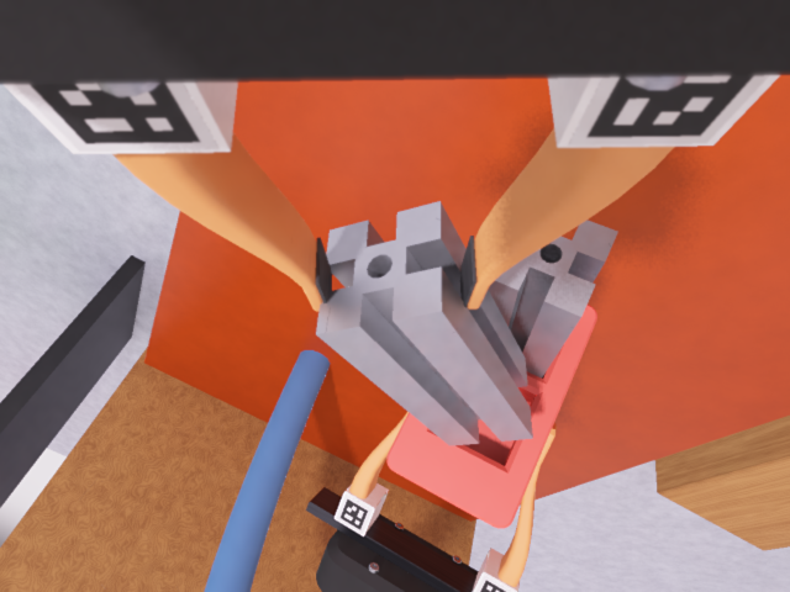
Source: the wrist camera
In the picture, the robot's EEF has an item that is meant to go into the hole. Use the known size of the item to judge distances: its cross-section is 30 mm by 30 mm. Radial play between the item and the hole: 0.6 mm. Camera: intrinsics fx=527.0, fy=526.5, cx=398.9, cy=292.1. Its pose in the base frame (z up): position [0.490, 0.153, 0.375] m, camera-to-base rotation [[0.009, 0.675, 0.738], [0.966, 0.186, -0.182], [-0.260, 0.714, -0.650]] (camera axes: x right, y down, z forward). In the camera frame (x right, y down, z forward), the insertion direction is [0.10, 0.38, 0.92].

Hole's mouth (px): (485,411)
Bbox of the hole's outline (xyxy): [433, 360, 536, 466]
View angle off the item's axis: 25 deg
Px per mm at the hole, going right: 2.5
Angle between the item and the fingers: 27 deg
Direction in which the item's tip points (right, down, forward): [0.40, 0.50, 0.77]

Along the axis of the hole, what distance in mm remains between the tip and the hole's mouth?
Hard to tell when looking along the axis: about 17 to 40 mm. A look from the side would settle it.
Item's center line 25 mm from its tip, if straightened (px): (491,386)
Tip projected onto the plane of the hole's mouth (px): (484,411)

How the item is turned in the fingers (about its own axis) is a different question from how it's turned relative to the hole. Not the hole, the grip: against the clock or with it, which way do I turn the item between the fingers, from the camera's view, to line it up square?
against

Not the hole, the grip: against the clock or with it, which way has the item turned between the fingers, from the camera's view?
with

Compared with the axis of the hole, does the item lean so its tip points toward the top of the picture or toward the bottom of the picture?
Down

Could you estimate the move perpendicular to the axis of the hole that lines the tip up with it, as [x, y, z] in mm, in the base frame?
[0.0, 0.1, 0.0]

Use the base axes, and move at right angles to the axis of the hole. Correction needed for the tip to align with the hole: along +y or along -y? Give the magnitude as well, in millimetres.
+y, 0.1 mm

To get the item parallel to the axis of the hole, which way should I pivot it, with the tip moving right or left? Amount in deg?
Left, 18 deg

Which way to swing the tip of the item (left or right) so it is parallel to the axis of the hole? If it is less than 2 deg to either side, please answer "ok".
Left

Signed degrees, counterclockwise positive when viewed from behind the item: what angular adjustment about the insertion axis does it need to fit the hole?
-29

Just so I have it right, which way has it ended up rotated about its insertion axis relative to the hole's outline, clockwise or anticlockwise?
Anticlockwise
